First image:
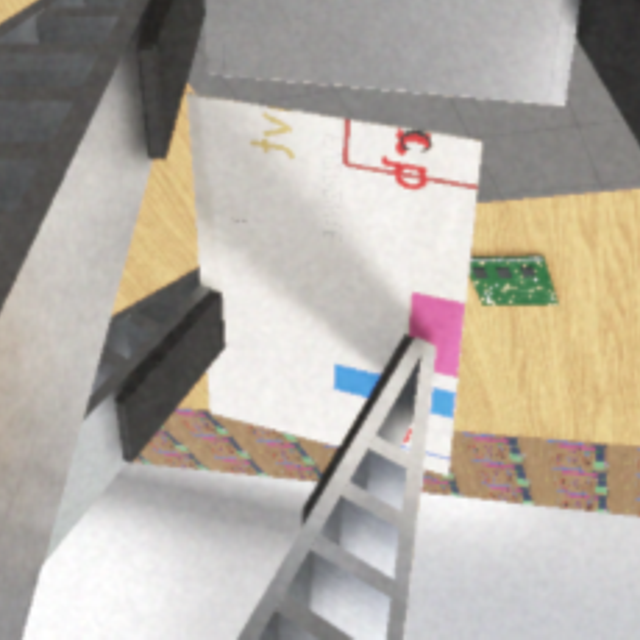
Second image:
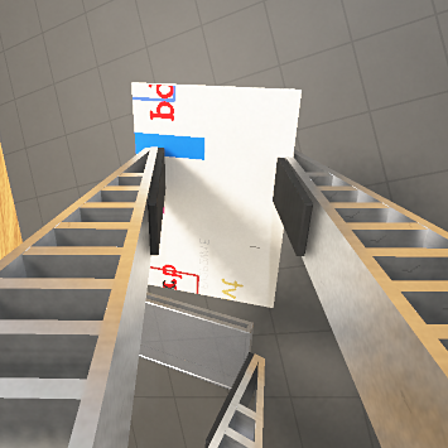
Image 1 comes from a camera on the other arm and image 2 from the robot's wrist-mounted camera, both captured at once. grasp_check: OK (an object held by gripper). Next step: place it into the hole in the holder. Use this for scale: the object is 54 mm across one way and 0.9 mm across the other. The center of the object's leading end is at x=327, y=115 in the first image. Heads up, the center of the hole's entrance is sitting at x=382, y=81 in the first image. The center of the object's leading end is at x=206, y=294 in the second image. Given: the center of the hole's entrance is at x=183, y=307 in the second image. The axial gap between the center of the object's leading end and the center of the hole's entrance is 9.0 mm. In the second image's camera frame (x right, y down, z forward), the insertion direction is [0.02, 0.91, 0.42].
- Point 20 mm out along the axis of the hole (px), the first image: x=378, y=176
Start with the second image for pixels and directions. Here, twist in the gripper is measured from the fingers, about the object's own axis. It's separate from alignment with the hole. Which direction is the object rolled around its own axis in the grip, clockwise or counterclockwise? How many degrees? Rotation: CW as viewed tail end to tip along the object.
Clockwise, 14 deg
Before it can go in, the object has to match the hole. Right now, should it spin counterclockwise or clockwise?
clockwise
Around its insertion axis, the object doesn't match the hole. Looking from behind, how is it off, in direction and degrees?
Counter-clockwise by 6°
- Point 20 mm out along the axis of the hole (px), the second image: x=183, y=270
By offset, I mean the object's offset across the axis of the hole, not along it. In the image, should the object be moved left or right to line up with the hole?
Left
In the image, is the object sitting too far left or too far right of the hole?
Right
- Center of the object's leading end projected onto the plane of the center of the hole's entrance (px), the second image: x=205, y=311
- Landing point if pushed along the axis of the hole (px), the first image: x=328, y=71
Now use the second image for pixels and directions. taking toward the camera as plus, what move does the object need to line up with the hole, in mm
-2 mm
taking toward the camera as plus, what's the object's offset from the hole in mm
+2 mm
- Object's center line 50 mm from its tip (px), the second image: x=209, y=187
